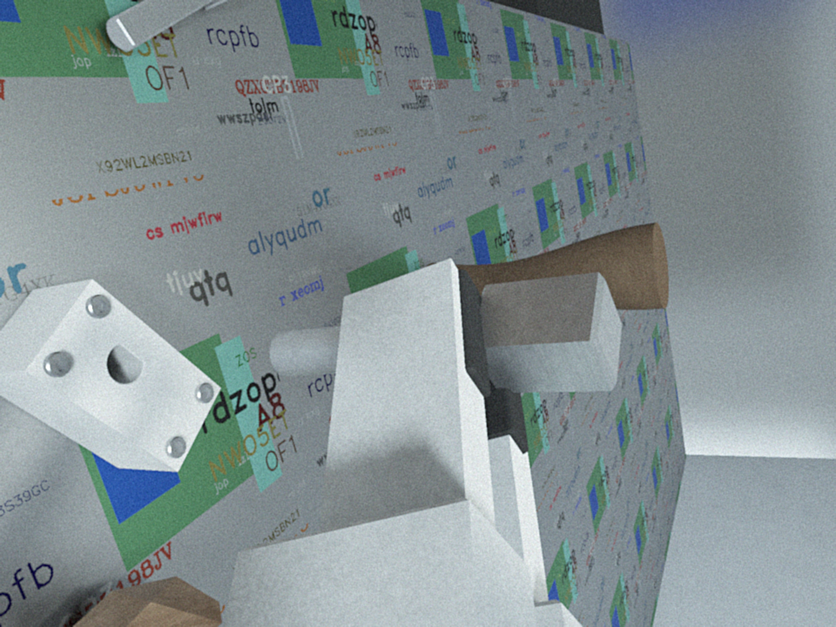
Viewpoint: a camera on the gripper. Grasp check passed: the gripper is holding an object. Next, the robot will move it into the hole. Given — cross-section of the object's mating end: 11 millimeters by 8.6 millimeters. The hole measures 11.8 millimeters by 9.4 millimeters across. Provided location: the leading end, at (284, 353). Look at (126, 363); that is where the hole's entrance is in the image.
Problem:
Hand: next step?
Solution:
It's lined up and straight, so slide it straight in.
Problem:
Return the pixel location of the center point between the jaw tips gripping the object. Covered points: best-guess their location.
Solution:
(434, 332)
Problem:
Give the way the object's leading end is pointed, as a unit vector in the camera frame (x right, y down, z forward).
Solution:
[-0.86, 0.08, 0.50]
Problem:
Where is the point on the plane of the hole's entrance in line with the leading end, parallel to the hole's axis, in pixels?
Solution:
(126, 363)
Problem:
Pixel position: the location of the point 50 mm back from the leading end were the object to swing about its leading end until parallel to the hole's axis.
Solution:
(470, 341)
